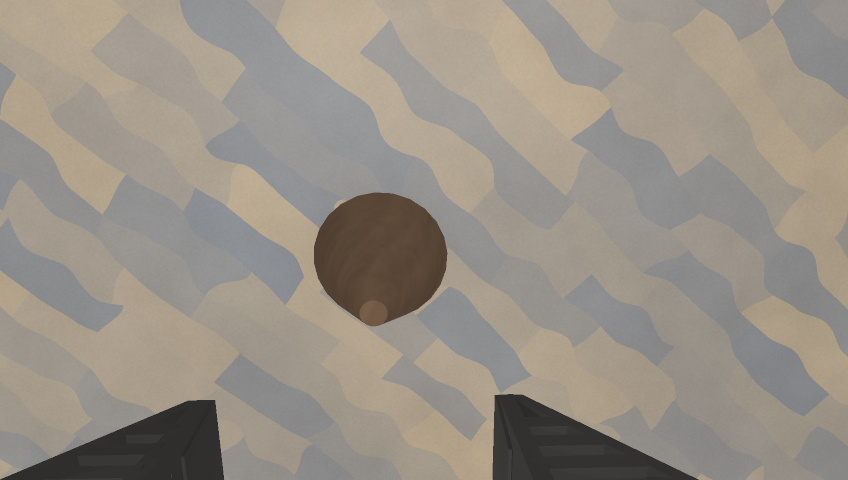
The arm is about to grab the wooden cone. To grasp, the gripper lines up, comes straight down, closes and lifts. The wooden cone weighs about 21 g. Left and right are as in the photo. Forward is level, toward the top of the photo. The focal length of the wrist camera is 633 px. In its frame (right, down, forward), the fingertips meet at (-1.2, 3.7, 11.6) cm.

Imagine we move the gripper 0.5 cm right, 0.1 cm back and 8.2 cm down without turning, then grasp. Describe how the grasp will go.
It's held firmly, and lifts cleanly.

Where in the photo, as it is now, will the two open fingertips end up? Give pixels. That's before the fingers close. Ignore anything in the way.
(312, 285) and (474, 282)
